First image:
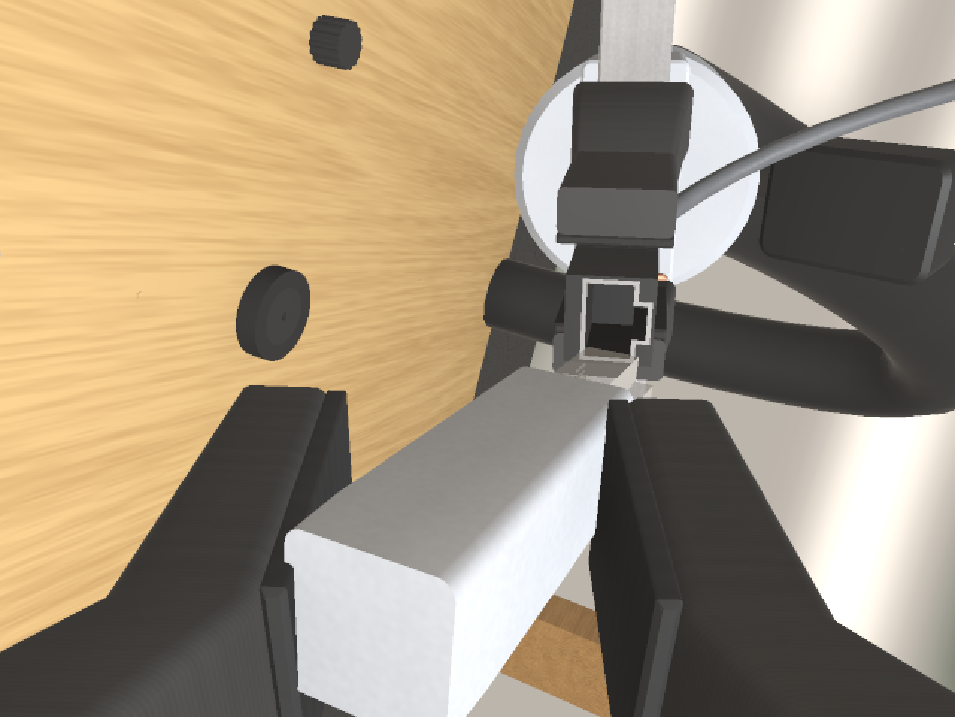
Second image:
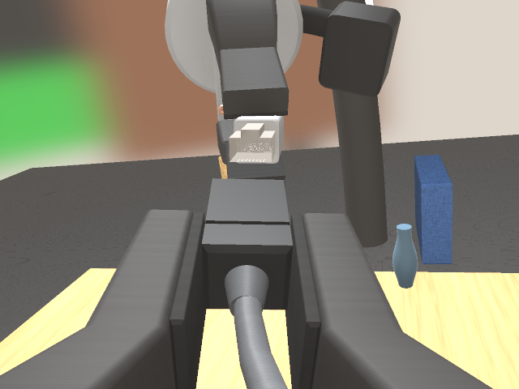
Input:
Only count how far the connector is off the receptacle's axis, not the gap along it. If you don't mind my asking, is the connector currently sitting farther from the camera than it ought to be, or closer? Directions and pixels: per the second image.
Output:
closer
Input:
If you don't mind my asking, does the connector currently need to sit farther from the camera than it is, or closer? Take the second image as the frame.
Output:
farther
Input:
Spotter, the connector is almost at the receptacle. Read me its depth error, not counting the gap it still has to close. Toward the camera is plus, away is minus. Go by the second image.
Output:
+1.6 mm
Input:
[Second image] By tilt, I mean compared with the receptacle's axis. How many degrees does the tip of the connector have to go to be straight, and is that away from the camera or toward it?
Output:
14°, away from the camera
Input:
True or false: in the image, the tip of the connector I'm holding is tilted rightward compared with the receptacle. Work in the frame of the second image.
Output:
False
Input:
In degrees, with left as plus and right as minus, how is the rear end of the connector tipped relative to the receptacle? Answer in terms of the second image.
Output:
-7°
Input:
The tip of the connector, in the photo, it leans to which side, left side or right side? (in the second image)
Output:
left
